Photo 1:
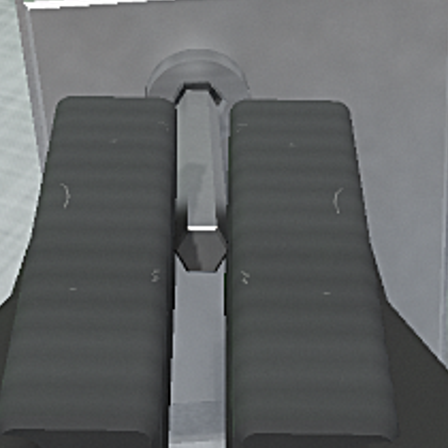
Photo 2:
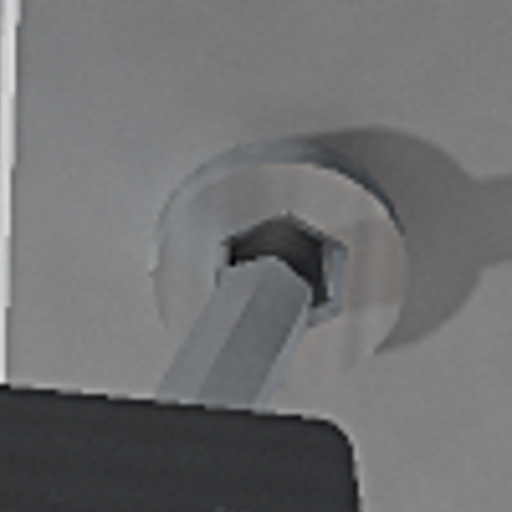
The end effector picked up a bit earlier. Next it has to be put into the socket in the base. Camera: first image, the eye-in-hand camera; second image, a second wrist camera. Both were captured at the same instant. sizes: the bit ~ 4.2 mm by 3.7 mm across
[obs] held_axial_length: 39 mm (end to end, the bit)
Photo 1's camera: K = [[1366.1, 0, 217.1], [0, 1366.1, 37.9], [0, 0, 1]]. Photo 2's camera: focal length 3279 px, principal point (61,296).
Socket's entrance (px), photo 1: (198,103)
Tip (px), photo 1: (196,106)
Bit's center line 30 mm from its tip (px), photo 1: (200,208)
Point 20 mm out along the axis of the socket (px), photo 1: (205,224)
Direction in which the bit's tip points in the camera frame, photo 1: [-0.02, -0.22, 0.98]
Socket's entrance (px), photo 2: (280,278)
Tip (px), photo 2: (267,297)
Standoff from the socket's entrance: 1.5 mm
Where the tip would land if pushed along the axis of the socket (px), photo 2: (265,281)
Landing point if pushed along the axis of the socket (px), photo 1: (196,98)
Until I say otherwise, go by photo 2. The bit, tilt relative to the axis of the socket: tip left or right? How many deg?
Right, 17 degrees
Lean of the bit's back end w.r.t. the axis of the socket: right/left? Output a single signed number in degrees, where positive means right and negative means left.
-17
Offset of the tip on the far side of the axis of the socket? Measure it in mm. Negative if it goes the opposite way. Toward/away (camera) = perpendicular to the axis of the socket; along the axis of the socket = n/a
0.0
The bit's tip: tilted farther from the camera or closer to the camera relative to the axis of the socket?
Farther
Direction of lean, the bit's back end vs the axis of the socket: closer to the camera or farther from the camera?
Closer
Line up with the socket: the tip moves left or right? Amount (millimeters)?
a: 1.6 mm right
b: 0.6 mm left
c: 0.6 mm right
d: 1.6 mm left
c
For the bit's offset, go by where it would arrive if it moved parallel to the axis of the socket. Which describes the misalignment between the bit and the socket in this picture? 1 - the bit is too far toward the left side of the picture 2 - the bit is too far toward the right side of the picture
1
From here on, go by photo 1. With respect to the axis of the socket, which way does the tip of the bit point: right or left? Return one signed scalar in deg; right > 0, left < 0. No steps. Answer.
0
